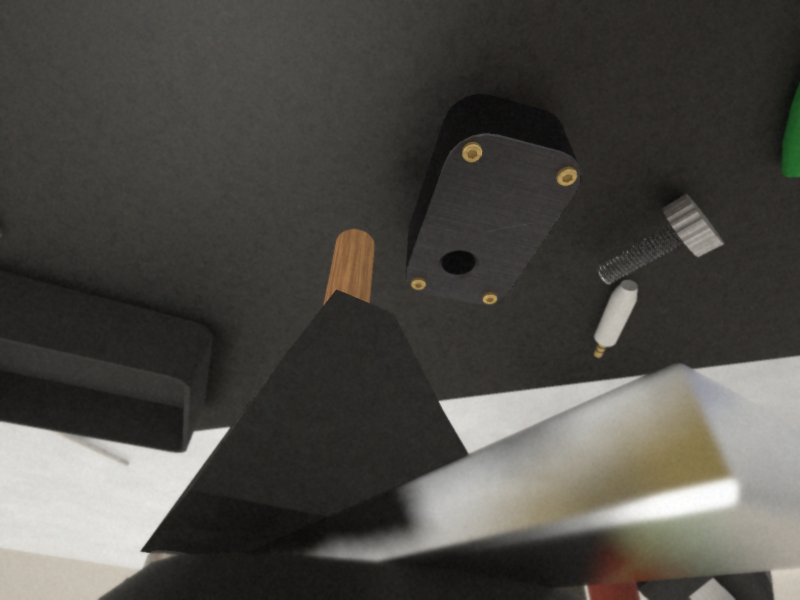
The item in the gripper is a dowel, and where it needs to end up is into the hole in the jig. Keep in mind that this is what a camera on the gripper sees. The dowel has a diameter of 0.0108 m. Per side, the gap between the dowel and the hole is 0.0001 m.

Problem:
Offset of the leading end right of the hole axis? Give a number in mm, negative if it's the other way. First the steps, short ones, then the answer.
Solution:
Leading end at (355, 243), hole at (458, 265)
Gap along the axis ≈ 8.7 mm
Pushed straight in, it lands at (359, 223)
Its miss has a component of 101.2 px left
Scale that way ≈ 3.23 px/mm
Offset = 101.2 / 3.23 = 31.3 mm
=> -31.3
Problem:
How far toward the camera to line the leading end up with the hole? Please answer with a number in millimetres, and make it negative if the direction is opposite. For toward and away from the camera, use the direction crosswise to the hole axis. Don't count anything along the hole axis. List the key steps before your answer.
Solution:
Leading end at (355, 243), hole at (458, 265)
Gap along the axis ≈ 8.7 mm
Pushed straight in, it lands at (359, 223)
Its miss has a component of 36.4 px toward the camera
Scale that way ≈ 2.42 px/mm
Offset = 36.4 / 2.42 = 15.0 mm
=> -15.0
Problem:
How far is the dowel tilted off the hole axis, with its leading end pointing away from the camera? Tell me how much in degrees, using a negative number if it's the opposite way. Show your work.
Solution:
If it were straight, the dowel would be seen about 43° from end-on
It's seen about 37° from end-on
Its rear end leans 43 - 37 = 6° toward the camera, so its leading end points away from the camera
=> 6
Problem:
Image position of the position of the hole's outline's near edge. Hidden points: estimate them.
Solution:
(460, 252)
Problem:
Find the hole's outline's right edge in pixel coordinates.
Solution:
(475, 266)
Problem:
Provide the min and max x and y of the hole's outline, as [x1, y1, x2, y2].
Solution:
[441, 252, 475, 277]
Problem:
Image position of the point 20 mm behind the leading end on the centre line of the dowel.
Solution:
(348, 292)
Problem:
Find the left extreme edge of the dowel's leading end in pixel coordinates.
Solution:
(339, 243)
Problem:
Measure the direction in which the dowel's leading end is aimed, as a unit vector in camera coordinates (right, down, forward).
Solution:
[0.01, -0.70, 0.71]
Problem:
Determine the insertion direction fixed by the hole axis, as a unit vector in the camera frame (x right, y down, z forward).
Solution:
[0.05, -0.76, 0.65]
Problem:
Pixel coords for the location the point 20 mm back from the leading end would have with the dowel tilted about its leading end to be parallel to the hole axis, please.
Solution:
(345, 296)
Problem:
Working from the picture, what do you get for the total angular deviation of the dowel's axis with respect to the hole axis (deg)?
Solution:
5°
